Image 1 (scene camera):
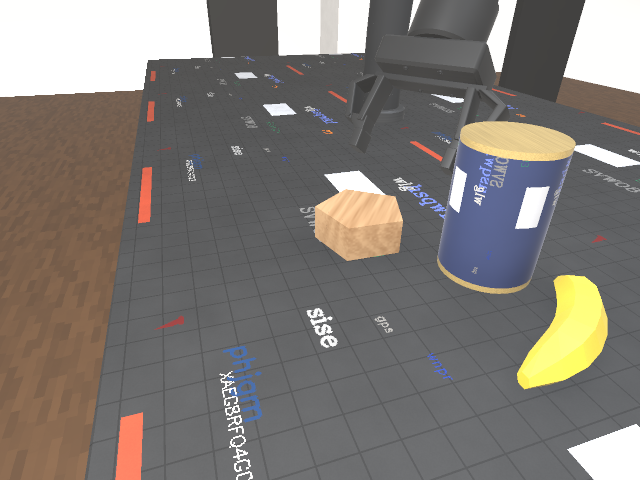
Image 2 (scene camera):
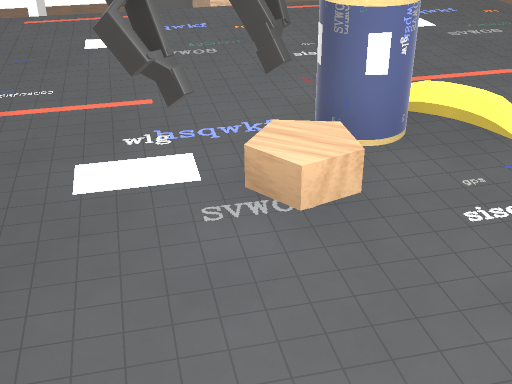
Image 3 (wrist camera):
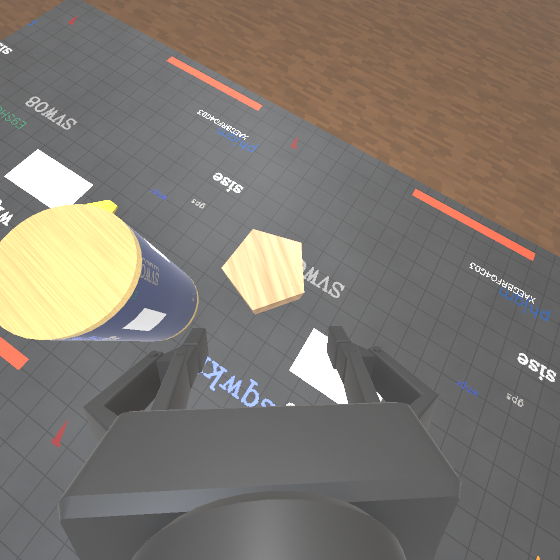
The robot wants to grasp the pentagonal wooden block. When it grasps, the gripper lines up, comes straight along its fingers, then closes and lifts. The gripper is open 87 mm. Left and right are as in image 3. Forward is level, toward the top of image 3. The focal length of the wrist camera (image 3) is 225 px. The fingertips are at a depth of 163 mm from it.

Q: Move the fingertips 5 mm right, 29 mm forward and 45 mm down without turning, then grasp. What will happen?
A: A finger catches its edge, and pushes it aside.
